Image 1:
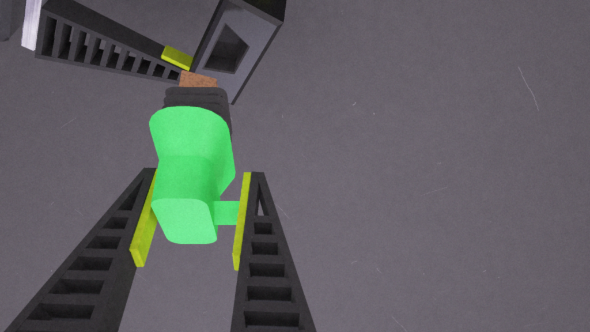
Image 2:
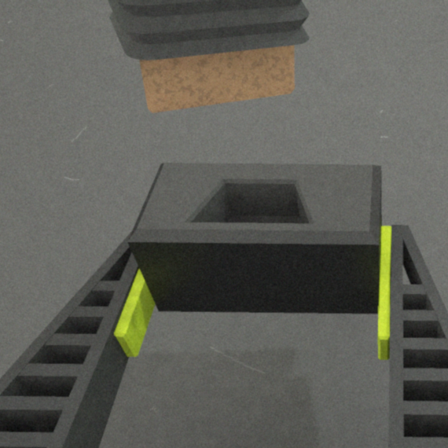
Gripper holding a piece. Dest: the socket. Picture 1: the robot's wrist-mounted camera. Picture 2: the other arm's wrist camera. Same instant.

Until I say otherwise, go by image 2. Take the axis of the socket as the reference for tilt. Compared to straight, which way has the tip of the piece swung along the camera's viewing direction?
Toward the camera
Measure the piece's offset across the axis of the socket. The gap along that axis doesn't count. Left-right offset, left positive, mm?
2.5 mm
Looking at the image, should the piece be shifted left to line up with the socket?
No
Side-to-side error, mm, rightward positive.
-2.5 mm
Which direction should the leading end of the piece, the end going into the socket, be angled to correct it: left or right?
right
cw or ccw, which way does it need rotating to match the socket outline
cw
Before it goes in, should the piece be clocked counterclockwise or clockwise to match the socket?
clockwise
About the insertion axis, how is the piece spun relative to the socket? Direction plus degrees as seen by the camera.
CCW 28°
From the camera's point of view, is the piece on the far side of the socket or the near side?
The near side
